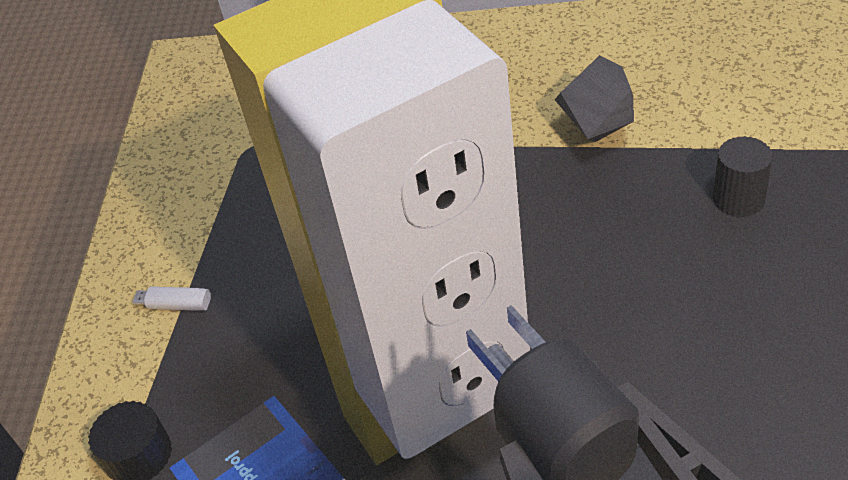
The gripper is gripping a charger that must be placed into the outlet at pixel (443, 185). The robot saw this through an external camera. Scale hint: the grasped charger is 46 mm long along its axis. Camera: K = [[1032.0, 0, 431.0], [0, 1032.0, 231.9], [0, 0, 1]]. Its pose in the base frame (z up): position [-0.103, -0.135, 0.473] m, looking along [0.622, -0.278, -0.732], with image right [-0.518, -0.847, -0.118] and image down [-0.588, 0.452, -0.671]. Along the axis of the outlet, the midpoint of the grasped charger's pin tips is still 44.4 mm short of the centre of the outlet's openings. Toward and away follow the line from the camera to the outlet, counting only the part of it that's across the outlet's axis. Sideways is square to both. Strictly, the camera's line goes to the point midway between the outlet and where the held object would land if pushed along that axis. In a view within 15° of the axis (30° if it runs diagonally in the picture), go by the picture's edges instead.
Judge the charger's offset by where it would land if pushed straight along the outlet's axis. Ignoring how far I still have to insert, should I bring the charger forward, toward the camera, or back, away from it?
I should bring it forward.
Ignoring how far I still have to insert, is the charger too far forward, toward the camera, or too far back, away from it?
It's too far back.
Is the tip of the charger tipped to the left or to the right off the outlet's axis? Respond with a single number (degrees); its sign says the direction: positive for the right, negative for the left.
-1
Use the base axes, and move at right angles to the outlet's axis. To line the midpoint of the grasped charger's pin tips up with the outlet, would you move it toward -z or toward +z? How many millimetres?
12.0 mm +z
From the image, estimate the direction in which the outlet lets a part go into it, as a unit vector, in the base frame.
[1.00, 0.00, 0.00]
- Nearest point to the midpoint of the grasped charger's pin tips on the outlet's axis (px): [533, 281]
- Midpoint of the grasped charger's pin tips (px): [490, 336]
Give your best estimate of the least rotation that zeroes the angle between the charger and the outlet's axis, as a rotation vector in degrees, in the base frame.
[0, 0, -1]
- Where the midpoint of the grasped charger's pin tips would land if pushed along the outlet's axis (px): [405, 236]
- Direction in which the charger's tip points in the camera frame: [-0.53, -0.58, 0.61]
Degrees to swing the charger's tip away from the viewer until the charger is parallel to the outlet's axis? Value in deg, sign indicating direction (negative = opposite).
1
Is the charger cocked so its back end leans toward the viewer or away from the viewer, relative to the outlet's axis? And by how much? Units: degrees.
1° away
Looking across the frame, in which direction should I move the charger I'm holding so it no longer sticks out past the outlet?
To the right.
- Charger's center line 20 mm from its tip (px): [535, 387]
